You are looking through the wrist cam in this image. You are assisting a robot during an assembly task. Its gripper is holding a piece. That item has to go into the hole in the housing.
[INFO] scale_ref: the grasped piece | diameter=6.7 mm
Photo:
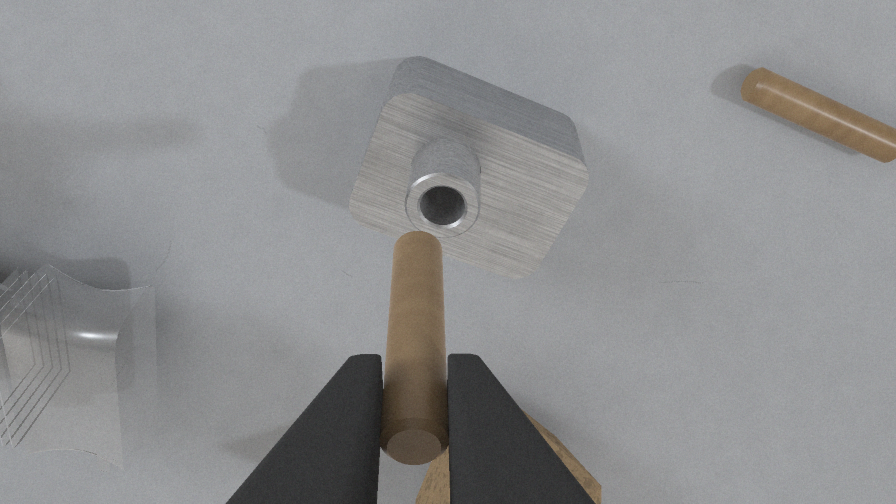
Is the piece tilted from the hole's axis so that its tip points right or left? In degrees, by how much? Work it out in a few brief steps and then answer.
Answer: Tip at (417, 248)
30 mm back along its center line: (414, 415)
If it were straight, that would be at (393, 418)
The difference has a component of 20.4 px right
At about 10.0 px/mm, that's 20.4 / 10.0 = 2.0 mm
Its tail end leans asin(2.0 / 30) = 4° that way, so its tip points left
Answer: Left, 4°
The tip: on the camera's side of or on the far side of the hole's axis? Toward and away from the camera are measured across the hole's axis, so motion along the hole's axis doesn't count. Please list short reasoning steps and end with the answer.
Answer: Tip at (417, 248), hole at (442, 207)
Gap along the axis ≈ 19.3 mm
Pushed straight in, it lands at (427, 180)
Its miss has a component of 25.2 px towards the camera
Scale that way ≈ 5.32 px/mm
Offset = 25.2 / 5.32 = 4.7 mm
Answer: Camera's side
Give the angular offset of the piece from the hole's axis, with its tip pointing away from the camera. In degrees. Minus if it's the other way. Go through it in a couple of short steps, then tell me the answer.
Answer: If it were straight, the piece would be seen about 35° from end-on
It's seen about 34° from end-on
Its tail end leans 35 - 34 = 1° towards the camera, so its tip points away from the camera
Answer: 1
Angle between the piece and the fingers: 0°
